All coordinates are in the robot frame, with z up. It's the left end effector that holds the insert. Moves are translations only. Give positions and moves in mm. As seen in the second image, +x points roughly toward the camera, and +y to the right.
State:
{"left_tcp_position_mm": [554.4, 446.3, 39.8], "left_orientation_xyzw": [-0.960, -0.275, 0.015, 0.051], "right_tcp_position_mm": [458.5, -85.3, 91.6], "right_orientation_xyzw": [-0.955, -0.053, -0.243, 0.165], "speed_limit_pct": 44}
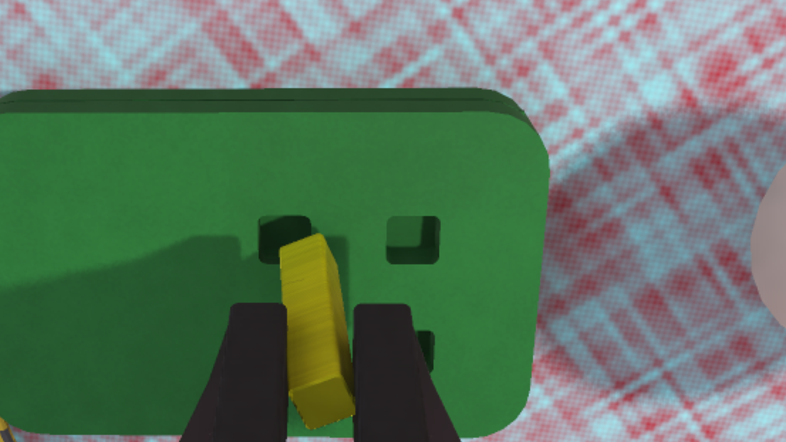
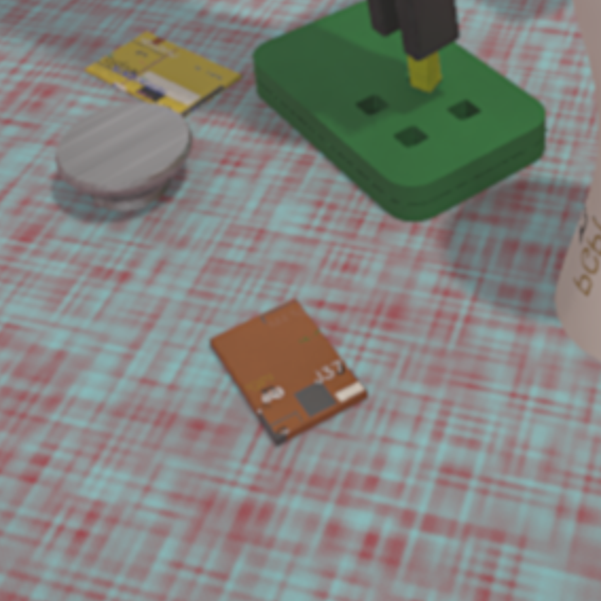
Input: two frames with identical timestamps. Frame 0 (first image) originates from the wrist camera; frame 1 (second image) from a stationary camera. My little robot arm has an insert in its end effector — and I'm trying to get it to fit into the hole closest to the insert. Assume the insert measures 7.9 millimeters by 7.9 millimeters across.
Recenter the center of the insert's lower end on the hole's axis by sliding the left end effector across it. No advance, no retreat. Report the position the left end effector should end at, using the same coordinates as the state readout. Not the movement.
[549.8, 446.0, 39.8]
